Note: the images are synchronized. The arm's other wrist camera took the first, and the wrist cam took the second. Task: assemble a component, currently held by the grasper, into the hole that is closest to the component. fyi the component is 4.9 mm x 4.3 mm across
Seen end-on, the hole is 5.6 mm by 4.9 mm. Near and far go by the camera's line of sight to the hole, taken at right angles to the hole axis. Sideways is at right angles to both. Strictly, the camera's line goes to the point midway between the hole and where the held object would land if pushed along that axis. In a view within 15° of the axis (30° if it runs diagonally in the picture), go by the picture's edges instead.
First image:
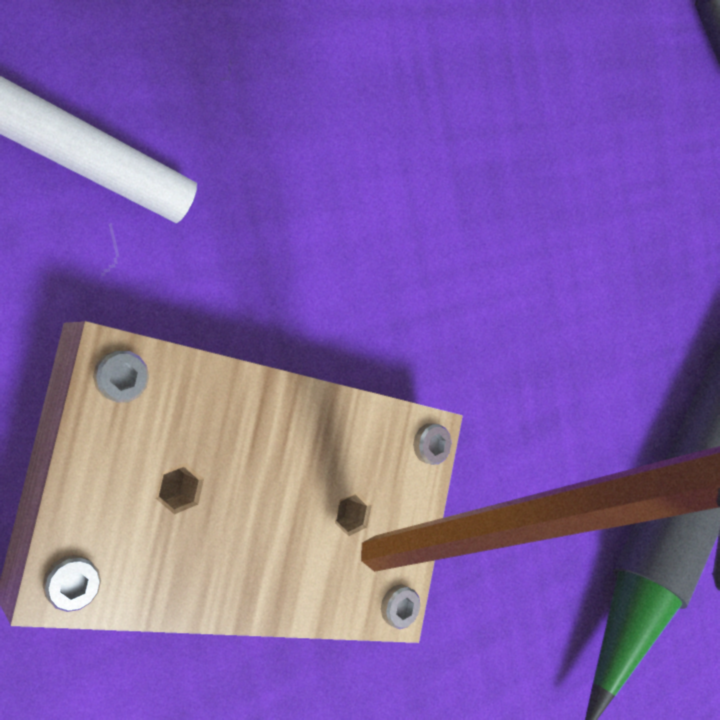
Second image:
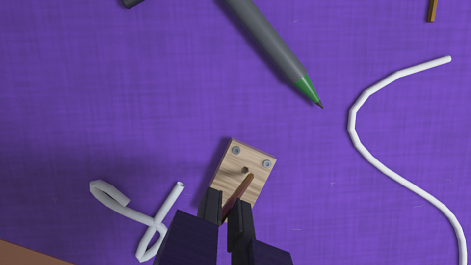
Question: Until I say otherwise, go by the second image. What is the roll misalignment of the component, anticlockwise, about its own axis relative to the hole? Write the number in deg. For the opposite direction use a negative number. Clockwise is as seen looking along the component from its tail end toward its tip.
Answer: 0

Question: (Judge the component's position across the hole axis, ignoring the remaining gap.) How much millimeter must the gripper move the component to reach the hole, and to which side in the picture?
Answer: 2.9 mm to the left

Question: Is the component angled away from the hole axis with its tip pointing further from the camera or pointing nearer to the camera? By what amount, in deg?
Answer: further, 10°

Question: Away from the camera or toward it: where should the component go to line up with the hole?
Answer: Toward it
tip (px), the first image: [373, 553]
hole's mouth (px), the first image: [353, 513]
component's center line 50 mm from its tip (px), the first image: [668, 487]
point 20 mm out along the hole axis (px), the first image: [438, 544]
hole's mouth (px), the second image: [244, 170]
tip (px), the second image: [251, 176]
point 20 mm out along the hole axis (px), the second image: [248, 180]
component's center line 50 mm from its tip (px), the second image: [231, 202]
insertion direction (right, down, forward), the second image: [-0.07, -0.19, 0.98]
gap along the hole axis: 7.1 mm
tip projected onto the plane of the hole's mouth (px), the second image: [249, 172]
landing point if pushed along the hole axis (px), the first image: [346, 542]

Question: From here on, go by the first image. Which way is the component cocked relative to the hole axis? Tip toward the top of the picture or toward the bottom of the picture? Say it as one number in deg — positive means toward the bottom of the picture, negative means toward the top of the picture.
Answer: 18

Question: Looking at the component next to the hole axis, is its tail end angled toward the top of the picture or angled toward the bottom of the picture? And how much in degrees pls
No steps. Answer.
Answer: up, 18°
